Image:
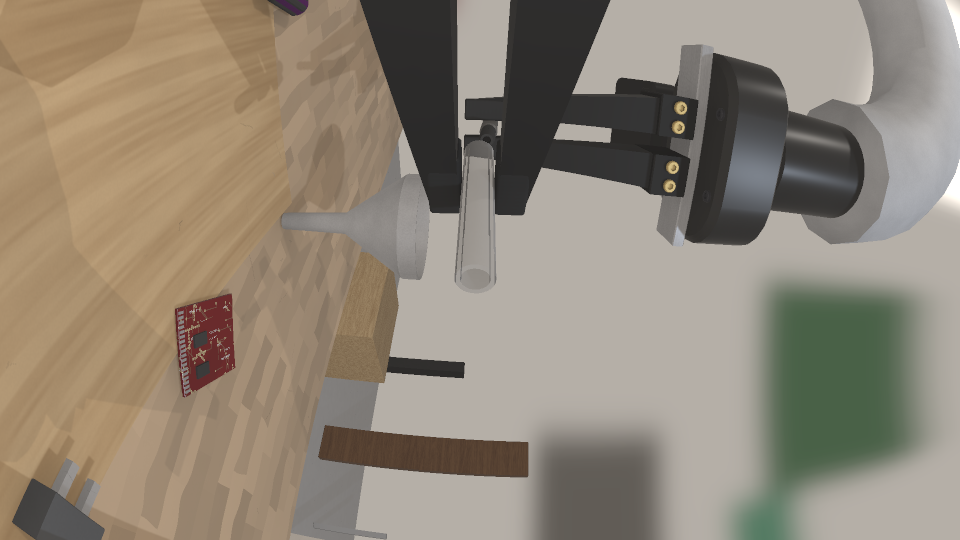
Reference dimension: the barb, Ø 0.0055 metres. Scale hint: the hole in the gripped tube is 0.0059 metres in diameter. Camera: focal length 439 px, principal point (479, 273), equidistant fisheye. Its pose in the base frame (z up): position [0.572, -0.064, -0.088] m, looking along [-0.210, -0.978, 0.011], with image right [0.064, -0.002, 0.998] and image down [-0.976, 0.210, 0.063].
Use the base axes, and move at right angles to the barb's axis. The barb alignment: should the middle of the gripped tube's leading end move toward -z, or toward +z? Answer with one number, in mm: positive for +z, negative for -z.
+1

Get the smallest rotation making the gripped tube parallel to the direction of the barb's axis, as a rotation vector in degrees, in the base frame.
[-3, -1, -19]

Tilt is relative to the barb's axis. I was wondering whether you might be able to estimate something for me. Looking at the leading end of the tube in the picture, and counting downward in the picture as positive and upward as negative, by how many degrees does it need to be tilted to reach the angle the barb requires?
+19°

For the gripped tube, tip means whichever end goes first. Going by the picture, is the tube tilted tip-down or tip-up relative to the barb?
tip-up

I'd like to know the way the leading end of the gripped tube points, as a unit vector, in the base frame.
[0.55, -0.83, -0.02]

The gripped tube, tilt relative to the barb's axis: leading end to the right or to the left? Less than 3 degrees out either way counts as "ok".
ok

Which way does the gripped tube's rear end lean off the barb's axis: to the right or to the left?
right

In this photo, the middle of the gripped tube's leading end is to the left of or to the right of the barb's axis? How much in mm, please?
1 mm left

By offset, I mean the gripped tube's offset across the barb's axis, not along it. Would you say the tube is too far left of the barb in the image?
Yes

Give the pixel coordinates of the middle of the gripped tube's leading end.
(478, 152)

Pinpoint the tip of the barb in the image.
(486, 140)

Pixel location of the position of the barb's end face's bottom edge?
(486, 146)

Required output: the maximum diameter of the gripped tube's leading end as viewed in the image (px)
29

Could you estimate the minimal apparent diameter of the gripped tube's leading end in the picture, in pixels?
25

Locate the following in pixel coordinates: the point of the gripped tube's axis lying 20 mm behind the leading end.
(477, 193)

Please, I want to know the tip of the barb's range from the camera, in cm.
14.6 cm

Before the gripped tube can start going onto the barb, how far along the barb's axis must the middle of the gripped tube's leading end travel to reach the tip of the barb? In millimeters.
Can't tell exactly when looking along the axis: probably 10 to 26 mm. A side view would help.

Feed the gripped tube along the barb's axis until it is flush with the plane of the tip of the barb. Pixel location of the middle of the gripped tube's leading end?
(482, 140)

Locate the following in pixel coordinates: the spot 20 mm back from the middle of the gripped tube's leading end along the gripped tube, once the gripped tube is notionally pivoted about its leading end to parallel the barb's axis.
(474, 167)
